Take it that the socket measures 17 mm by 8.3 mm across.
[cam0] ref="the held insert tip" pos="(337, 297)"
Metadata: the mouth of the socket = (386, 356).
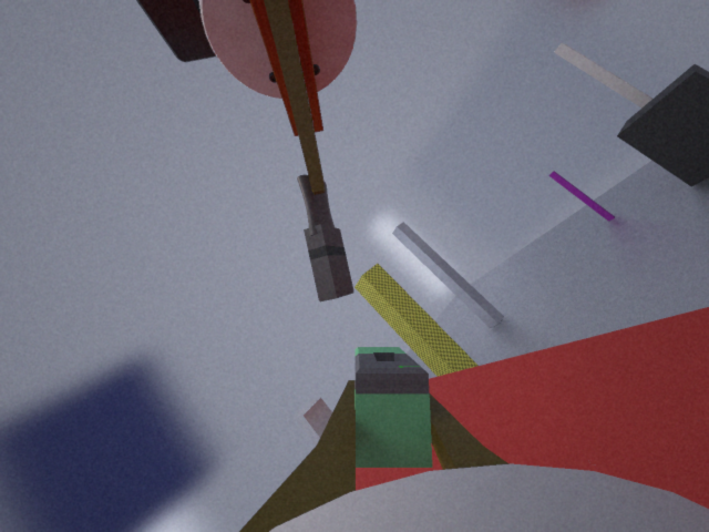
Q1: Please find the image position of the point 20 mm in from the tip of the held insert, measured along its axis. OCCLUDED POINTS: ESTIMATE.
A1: (326, 245)

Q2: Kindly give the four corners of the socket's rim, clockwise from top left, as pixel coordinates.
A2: (373, 352), (394, 352), (401, 361), (376, 361)

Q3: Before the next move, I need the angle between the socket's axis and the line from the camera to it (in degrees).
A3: 79.7

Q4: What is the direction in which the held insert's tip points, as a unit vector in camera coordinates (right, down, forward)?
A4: [0.22, 0.97, -0.06]

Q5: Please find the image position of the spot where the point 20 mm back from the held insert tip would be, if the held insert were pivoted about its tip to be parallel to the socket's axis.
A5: (338, 245)

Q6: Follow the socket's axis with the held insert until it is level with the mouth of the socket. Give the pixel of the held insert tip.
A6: (337, 357)

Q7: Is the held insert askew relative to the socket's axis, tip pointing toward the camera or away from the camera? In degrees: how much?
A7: 6.0° away

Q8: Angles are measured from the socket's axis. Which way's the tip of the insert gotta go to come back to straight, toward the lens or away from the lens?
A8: Toward

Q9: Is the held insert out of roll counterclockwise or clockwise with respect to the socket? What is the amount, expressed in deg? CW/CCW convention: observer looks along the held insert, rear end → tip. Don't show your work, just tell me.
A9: 23.3° clockwise

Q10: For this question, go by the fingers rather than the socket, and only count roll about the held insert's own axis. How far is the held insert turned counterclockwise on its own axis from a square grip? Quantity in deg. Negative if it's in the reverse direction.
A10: -24.5

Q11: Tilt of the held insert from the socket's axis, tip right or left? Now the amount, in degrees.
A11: 12.5° right

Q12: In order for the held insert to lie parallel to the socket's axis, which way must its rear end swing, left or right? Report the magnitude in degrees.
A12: 12.5° right

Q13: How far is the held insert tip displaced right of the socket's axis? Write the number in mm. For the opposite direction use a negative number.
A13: -17.8

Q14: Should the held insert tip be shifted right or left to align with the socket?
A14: right
